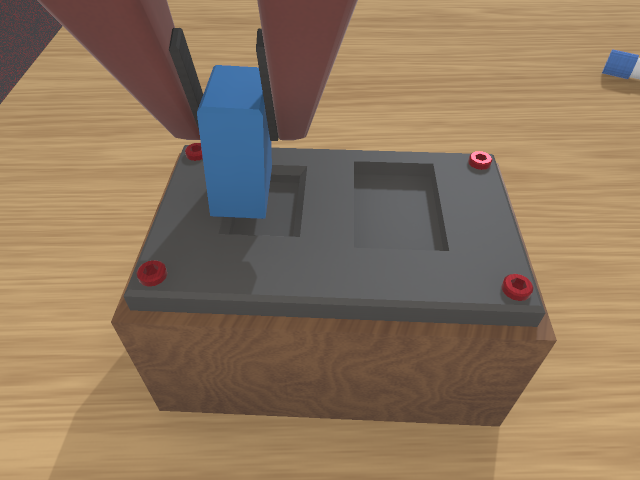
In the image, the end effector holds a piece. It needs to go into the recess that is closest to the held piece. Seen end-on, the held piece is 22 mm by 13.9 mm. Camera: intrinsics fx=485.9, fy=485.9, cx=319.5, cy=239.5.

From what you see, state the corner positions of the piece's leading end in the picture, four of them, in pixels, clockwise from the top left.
(225, 169), (268, 172), (262, 218), (214, 216)

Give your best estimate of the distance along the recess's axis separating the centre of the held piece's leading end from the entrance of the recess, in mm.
1.0 mm

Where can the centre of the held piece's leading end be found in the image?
(243, 193)

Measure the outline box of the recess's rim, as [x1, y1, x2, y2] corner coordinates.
[227, 168, 299, 231]

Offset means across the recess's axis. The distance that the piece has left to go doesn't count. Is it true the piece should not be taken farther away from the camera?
Yes

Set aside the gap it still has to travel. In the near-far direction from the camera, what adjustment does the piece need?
Move it nearer the camera.

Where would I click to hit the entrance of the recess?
(266, 197)

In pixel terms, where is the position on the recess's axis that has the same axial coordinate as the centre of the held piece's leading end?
(265, 194)

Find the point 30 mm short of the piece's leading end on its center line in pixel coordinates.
(236, 89)

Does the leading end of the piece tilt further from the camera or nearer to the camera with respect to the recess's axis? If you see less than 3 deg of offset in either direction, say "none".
none

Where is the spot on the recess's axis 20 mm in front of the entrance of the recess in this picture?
(259, 135)

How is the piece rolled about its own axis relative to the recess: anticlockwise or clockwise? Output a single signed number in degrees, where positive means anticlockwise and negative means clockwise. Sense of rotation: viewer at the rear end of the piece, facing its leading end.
2.5

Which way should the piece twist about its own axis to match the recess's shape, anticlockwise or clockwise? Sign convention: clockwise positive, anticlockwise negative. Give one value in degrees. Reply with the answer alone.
2.5

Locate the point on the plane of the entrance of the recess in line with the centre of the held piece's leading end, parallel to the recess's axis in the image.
(243, 195)

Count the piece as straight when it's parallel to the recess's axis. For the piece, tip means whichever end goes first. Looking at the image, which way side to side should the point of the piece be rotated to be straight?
Right

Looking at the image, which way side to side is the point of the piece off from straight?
Left
